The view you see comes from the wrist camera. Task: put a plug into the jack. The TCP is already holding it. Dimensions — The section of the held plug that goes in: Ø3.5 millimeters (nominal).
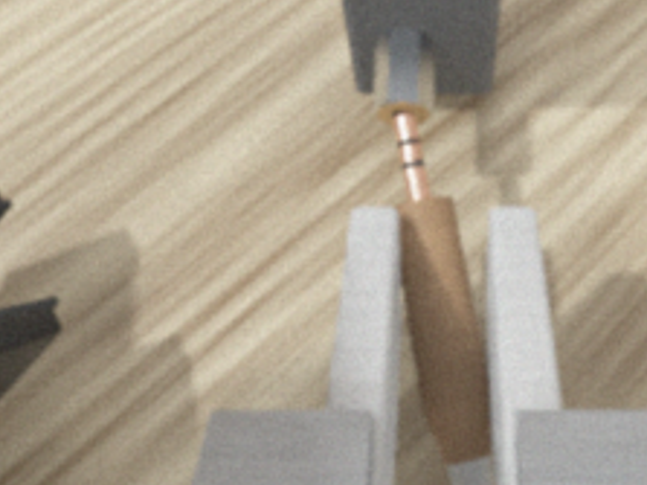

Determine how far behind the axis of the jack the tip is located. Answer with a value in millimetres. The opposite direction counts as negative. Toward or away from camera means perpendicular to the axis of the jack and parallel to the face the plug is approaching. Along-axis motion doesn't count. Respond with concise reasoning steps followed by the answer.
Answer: Tip at [403, 114], jack at [403, 114]
Gap along the axis ≈ 0.5 mm
Pushed straight in, it lands at [403, 111]
Its miss has a component of 2.9 px toward the viewer
Scale that way ≈ 2.81 px/mm
Offset = 2.9 / 2.81 = 1.0 mm
So: -1.0
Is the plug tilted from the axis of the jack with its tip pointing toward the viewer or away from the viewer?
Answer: Toward
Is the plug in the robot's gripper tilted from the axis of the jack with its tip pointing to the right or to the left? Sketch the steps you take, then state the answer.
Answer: Tip at [403, 114]
30 mm back along its center line: [441, 315]
If it were straight, that would be at [397, 313]
The difference has a component of 44.6 px to the right
At about 7.07 px/mm, that's 44.6 / 7.07 = 6.3 mm
Its back end leans asin(6.3 / 30) = 12° that way, so its tip points to the left
So: Left
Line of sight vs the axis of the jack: 64°
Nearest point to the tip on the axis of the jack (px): [403, 117]
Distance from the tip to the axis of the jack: 1.0 mm
